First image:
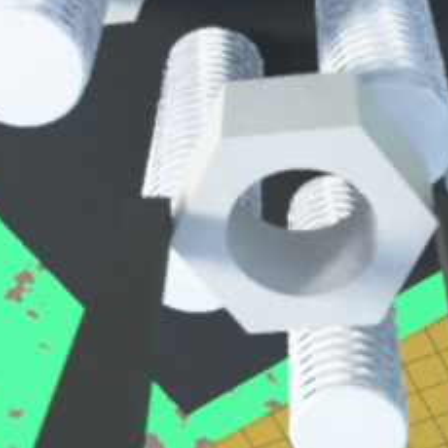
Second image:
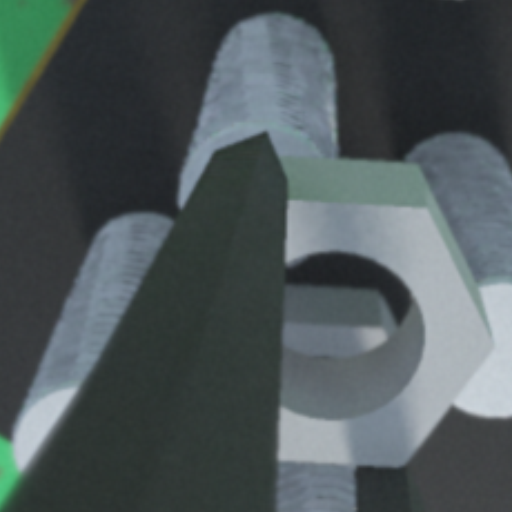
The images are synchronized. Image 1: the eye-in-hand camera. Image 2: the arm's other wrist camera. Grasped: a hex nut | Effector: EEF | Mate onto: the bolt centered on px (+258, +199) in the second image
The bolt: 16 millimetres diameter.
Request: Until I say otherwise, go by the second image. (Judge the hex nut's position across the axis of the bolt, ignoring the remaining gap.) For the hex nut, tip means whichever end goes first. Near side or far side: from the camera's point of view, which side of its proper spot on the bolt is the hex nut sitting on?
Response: Far side

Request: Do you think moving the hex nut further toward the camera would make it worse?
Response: No

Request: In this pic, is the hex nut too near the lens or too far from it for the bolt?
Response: Too far

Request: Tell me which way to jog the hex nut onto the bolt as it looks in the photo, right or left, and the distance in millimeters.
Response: Left, 8 millimeters

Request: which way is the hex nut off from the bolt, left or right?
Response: right
